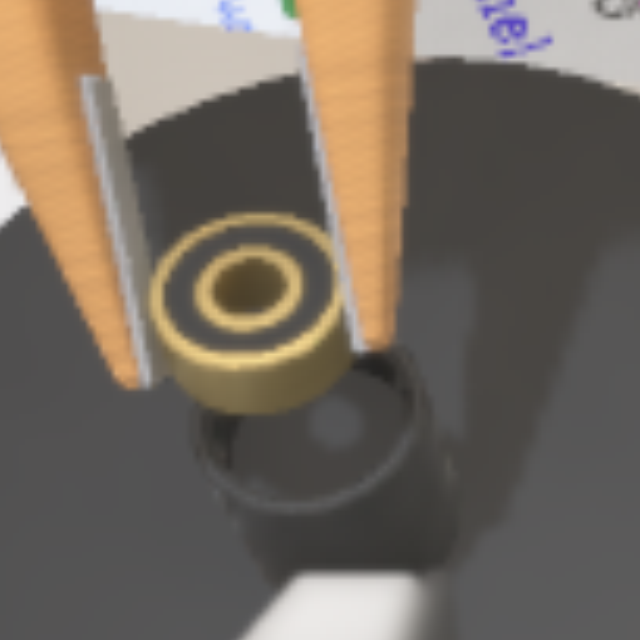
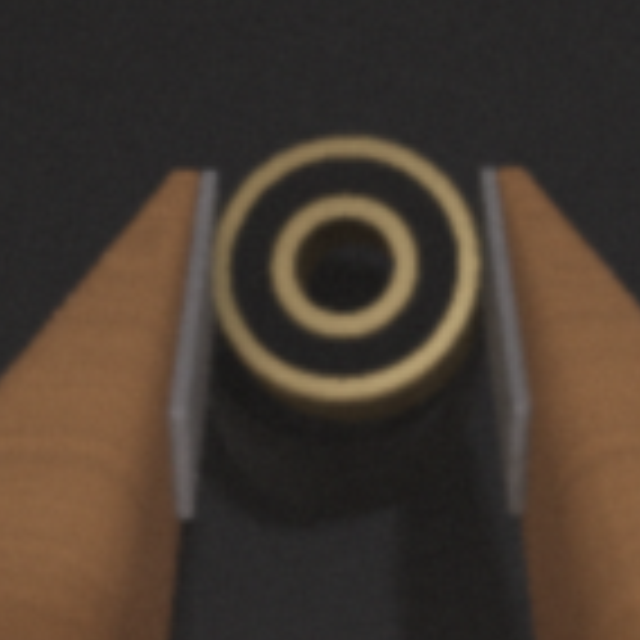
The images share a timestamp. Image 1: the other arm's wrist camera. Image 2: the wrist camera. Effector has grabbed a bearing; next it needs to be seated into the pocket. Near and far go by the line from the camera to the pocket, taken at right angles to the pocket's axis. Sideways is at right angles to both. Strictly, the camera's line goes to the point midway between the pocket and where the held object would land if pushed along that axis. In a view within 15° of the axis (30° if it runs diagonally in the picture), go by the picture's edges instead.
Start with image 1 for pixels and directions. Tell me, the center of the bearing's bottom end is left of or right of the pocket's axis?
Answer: left
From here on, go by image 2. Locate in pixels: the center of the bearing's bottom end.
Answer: [354, 292]
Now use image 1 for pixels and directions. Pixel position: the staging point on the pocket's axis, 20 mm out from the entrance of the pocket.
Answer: [260, 303]
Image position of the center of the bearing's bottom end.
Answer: [263, 335]
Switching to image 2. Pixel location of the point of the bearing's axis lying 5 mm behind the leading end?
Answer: [348, 275]
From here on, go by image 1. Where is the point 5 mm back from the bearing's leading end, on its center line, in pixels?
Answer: [254, 305]
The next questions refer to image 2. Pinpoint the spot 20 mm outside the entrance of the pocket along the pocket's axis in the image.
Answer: [327, 230]
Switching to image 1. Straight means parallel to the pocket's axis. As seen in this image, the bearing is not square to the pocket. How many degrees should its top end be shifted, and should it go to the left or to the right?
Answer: 5 degrees, to the left
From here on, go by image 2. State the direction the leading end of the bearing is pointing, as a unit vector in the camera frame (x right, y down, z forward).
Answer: [0.07, 0.30, 0.95]
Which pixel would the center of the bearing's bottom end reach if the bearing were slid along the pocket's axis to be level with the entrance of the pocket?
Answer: [357, 334]
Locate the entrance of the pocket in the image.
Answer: [336, 310]
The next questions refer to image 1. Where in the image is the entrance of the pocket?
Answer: [307, 409]
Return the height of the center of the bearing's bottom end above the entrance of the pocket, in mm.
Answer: 11.7
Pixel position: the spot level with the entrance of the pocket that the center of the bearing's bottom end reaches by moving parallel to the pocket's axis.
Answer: [290, 395]
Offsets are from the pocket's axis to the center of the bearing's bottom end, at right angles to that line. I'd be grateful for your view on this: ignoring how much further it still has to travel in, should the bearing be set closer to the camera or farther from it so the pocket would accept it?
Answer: closer
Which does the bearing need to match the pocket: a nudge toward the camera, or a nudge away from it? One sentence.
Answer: It needs a nudge toward the camera.
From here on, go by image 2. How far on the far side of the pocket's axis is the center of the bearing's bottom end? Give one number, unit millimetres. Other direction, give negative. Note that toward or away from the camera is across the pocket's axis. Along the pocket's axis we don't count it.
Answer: -2.2
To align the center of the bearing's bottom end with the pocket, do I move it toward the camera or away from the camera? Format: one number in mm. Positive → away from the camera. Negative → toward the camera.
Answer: 2.2
